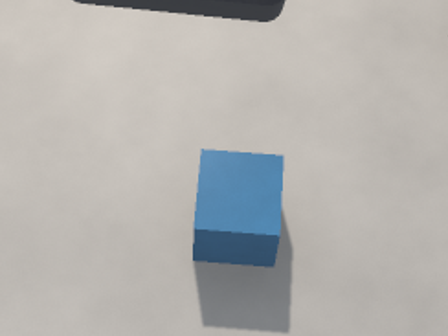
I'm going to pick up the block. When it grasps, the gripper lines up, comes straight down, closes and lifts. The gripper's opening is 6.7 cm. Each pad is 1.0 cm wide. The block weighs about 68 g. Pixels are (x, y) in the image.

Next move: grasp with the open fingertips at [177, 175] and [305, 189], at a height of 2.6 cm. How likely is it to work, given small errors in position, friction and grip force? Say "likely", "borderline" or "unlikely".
likely
